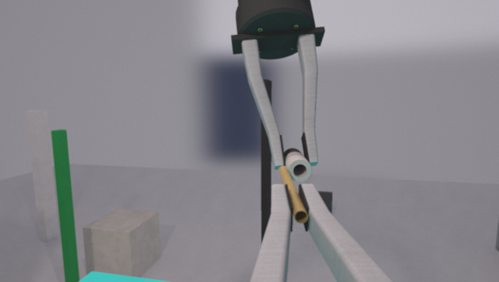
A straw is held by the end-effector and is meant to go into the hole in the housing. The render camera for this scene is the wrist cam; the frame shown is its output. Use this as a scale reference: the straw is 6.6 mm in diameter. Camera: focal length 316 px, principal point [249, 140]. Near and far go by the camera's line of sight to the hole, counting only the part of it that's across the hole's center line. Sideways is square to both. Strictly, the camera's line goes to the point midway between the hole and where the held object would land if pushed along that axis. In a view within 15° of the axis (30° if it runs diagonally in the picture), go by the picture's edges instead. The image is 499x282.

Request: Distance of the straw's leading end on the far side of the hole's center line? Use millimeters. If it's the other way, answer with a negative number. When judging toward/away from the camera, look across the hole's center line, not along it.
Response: -7
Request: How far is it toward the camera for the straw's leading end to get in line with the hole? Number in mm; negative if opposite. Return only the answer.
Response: -7
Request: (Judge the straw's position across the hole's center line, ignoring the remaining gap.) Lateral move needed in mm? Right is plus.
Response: 11 mm
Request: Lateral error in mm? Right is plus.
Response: -11 mm
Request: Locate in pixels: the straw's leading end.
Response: [283, 169]
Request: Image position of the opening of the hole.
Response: [300, 170]
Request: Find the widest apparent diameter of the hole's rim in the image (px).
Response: 14
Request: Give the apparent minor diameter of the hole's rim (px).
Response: 13
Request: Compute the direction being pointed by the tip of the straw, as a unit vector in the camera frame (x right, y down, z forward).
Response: [0.01, -0.15, 0.99]
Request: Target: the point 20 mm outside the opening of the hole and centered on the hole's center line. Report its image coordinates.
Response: [304, 177]
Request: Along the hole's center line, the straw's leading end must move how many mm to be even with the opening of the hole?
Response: Can't tell exactly at this size: about 0 to 18 mm. A closer look would settle it.
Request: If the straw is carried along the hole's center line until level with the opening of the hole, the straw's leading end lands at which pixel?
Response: [282, 169]
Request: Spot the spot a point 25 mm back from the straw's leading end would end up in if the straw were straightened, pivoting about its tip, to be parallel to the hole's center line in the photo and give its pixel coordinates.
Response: [286, 178]
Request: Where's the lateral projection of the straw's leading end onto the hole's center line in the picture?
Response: [300, 171]
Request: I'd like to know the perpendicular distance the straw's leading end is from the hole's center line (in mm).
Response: 13
